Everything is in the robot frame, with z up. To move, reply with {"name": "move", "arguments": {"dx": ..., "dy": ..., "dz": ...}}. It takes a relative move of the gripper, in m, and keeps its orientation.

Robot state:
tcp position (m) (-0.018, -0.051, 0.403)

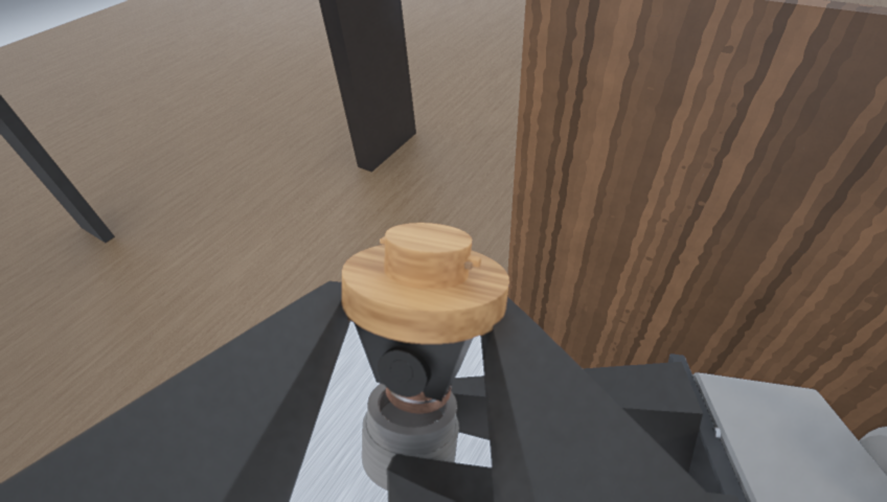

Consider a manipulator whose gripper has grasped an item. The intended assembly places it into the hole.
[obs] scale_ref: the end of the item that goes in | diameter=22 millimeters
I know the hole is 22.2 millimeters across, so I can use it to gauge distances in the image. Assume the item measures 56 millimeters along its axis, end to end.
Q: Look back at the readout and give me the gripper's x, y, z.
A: (-0.018, -0.051, 0.403)
